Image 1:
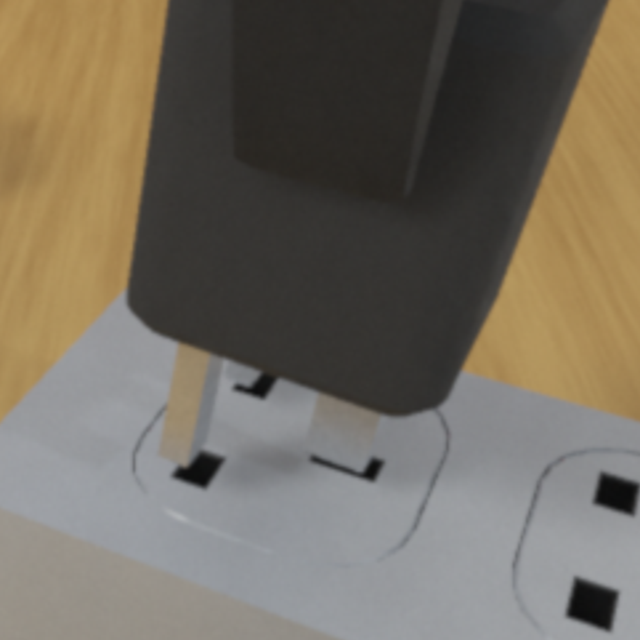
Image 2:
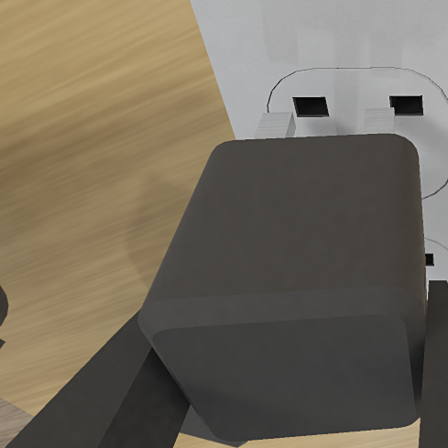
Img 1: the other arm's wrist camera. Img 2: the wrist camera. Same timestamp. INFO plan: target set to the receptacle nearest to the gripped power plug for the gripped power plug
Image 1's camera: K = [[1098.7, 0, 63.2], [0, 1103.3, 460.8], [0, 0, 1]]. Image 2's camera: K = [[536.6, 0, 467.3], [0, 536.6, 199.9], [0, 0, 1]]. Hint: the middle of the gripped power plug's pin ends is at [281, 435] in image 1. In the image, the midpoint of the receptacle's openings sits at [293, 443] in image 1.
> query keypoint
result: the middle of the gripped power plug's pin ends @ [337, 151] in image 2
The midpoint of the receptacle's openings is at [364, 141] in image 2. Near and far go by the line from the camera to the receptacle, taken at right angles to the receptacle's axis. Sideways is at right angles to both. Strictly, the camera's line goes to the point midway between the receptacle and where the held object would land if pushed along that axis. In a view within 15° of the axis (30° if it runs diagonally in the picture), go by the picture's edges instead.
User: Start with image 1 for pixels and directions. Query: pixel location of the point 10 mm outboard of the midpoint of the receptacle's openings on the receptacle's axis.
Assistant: [305, 384]
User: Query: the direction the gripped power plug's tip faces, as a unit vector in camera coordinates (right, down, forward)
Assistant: [-0.09, 0.79, 0.61]
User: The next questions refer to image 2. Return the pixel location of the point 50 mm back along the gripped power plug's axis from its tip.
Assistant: [309, 331]
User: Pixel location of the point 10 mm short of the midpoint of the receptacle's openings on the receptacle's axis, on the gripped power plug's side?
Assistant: [358, 165]
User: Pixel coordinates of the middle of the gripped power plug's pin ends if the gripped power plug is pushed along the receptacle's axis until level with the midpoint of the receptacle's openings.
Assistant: [341, 139]
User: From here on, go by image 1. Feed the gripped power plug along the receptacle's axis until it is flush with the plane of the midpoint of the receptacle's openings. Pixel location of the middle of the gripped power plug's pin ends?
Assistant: [276, 465]
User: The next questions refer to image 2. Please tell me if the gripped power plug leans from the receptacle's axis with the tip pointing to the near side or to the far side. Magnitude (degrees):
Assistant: Near side, 1°
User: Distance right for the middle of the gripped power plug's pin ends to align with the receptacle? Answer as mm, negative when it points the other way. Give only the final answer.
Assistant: 5
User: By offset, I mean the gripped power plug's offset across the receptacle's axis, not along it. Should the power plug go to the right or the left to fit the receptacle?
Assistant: It should go to the right.
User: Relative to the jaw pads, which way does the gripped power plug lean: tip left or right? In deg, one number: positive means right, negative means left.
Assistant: -5
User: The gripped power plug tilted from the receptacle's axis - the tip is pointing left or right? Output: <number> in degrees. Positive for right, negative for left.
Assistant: -5
